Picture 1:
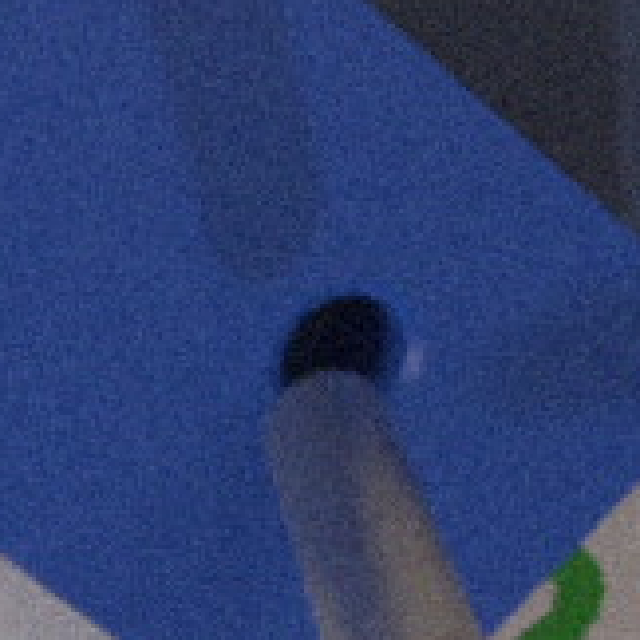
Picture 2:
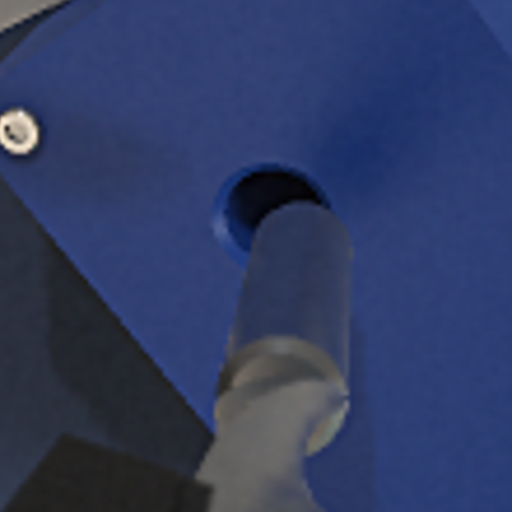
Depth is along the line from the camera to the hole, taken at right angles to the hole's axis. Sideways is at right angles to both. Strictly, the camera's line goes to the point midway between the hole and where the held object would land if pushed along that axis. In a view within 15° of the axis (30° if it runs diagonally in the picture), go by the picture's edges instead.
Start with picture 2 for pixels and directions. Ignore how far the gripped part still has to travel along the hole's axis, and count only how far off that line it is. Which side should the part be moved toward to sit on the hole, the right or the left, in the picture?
left
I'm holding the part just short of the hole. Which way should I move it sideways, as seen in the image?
Left.
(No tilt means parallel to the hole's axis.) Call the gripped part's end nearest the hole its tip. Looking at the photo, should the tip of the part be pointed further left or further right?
It should be pointed further right.
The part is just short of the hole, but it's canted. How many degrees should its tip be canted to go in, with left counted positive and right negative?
-3°
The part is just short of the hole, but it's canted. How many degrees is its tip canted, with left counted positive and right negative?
+3°
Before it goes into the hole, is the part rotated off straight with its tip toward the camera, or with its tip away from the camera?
It's rotated with its tip away from the camera.
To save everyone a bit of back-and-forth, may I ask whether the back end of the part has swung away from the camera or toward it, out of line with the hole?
Toward
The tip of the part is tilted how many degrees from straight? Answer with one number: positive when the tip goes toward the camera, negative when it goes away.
-11°
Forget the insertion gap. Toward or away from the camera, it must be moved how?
Away from the camera
